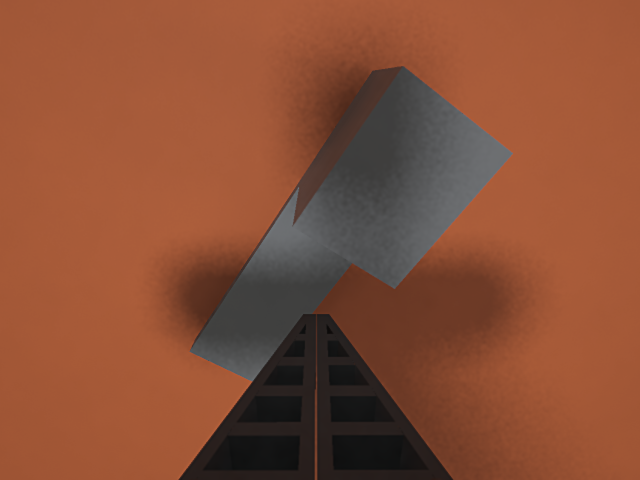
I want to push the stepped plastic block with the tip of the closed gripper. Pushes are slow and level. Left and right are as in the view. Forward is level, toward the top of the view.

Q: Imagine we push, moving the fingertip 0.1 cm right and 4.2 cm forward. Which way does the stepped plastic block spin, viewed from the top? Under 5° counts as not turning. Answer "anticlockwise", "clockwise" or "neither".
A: clockwise
